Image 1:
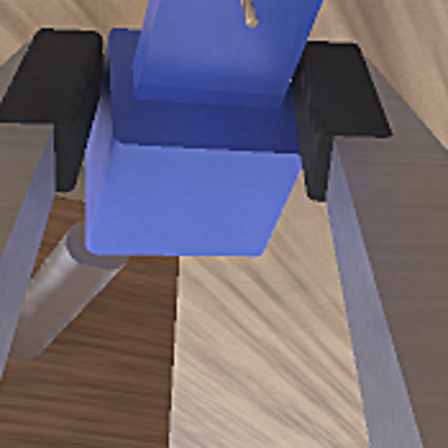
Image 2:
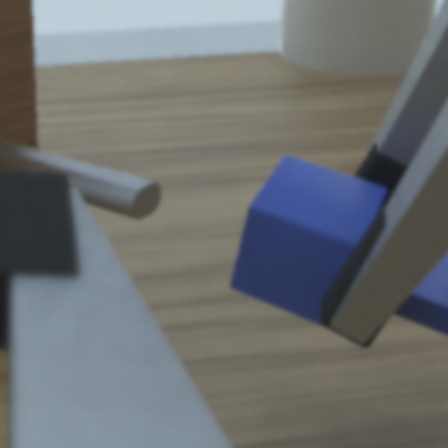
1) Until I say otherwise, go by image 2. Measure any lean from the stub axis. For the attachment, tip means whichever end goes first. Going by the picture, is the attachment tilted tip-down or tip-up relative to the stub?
tip-up
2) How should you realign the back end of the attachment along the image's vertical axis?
Tilt it up
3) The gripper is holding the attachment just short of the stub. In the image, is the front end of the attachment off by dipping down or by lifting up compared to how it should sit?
up
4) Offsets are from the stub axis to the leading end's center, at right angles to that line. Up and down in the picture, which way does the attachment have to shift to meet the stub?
Down
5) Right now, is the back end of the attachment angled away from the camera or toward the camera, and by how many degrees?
Away from the camera, 16 degrees
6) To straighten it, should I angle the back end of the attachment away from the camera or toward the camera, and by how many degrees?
Toward the camera, 16 degrees
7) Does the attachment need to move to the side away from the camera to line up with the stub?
Yes
